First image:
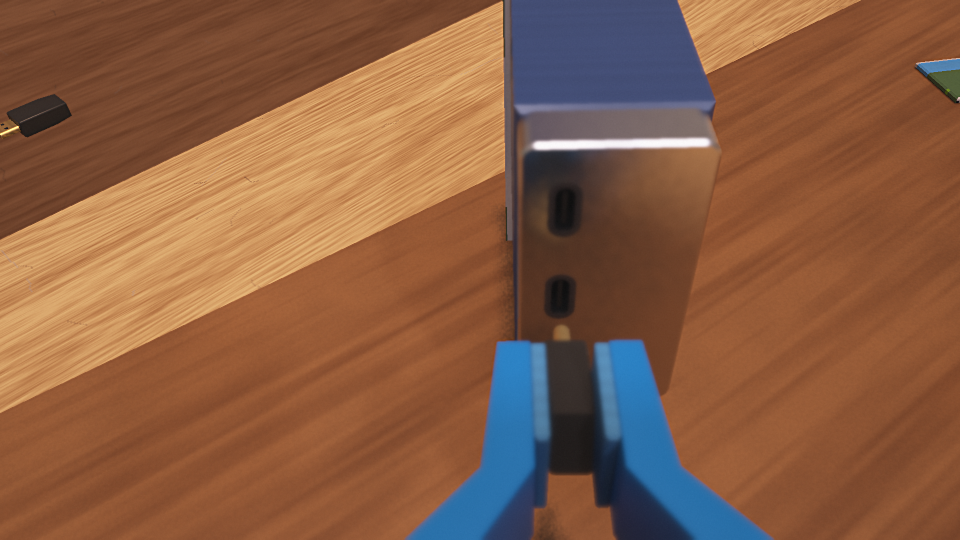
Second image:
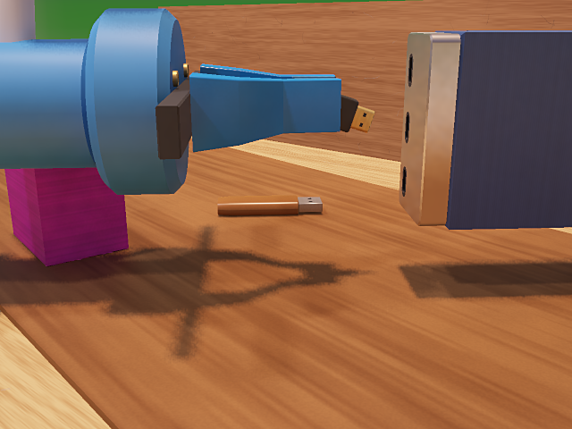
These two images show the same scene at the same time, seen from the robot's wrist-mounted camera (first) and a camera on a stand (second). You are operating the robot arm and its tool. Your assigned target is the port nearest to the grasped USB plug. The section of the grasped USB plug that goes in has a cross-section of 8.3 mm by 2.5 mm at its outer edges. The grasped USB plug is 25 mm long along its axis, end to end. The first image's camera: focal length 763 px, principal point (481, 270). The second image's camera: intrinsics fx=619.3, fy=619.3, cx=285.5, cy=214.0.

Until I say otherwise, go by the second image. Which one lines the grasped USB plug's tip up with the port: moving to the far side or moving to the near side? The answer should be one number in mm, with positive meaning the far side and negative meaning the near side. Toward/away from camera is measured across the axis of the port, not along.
-0.4
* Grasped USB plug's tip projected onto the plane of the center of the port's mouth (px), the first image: (556, 289)
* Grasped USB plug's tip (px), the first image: (560, 346)
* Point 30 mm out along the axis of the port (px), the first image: (571, 442)
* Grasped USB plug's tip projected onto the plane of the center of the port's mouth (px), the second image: (407, 121)
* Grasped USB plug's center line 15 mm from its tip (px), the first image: (566, 401)
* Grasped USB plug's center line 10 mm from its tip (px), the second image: (344, 113)
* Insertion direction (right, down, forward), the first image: [0.02, -0.70, 0.72]
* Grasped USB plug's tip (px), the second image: (371, 122)

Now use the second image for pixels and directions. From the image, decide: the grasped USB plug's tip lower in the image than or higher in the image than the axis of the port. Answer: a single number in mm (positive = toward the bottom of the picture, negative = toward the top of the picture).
-2.0

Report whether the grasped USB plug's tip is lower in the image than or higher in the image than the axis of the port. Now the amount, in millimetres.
Higher, 2.0 mm

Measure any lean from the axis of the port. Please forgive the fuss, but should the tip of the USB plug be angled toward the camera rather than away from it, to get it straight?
Yes

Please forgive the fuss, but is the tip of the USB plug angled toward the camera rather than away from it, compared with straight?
No
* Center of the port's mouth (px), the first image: (559, 297)
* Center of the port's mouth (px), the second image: (407, 127)
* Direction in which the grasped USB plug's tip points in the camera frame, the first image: [0.04, -0.44, 0.90]
